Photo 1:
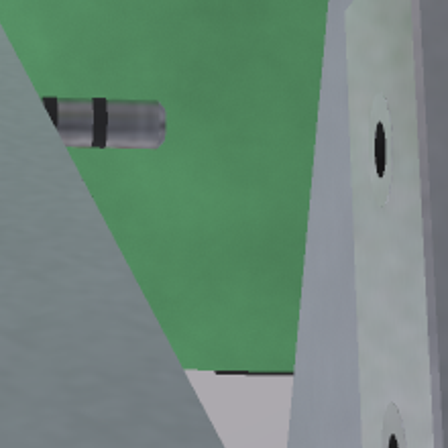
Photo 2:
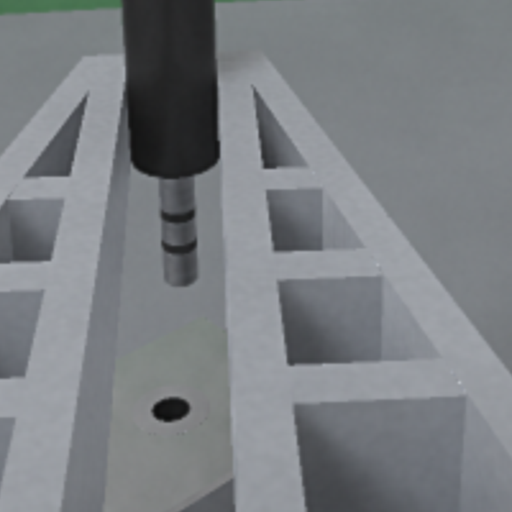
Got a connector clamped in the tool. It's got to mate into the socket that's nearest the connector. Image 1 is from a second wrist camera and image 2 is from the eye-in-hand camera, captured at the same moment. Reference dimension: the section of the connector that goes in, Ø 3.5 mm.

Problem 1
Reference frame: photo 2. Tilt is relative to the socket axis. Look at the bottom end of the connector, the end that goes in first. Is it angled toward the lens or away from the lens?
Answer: away

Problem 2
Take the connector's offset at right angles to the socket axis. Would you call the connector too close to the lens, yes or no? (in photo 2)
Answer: Yes

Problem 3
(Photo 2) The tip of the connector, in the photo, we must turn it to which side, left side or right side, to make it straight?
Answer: right

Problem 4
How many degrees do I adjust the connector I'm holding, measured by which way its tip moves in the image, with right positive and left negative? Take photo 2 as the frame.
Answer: 2°

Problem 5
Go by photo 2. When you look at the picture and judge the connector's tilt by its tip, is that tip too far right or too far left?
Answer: The tip is too far left.

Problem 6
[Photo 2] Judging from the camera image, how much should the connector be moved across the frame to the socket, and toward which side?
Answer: 2.2 mm toward the left
